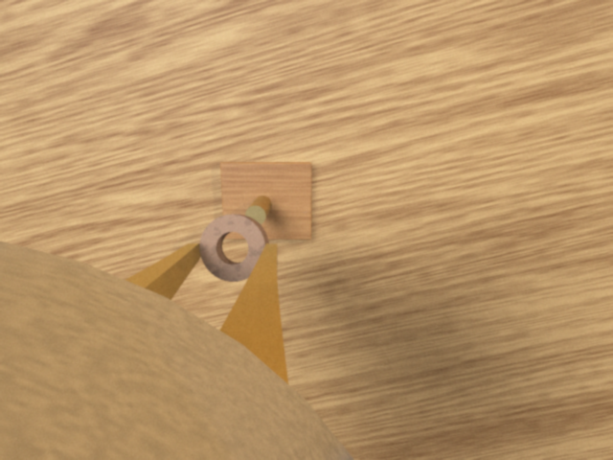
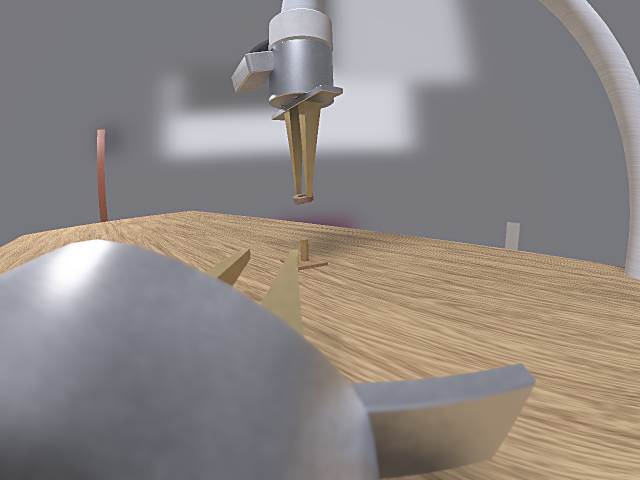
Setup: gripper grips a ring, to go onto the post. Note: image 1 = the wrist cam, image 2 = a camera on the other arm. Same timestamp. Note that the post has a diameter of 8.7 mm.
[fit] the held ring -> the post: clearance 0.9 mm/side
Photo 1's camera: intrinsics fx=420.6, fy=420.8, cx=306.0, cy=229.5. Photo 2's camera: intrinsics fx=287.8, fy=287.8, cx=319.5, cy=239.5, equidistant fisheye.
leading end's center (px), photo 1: [237, 246]
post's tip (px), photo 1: [255, 215]
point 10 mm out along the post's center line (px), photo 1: [251, 221]
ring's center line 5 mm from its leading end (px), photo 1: [233, 247]
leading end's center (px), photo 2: [303, 201]
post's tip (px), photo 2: [304, 239]
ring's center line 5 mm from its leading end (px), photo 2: [302, 196]
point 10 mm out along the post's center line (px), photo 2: [303, 229]
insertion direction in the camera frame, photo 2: [0.02, 0.98, 0.19]
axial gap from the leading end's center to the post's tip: 4.0 cm
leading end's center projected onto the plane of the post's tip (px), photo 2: [304, 238]
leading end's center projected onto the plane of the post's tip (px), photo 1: [255, 218]
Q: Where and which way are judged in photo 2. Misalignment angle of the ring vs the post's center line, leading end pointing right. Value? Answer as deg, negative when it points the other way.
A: 8
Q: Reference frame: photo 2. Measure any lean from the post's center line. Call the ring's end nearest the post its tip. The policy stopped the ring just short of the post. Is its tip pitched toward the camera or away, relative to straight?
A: Its tip is pitched away from the camera.
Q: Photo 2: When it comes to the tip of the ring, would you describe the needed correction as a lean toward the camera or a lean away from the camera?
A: Toward
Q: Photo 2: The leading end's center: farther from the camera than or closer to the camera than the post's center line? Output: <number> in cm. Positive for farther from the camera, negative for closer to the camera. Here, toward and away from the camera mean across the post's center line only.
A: 0.0
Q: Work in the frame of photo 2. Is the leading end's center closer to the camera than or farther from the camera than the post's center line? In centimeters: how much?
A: 0.0 cm
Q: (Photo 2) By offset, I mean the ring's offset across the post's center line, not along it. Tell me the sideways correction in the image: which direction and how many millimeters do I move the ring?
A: Left, 1 mm
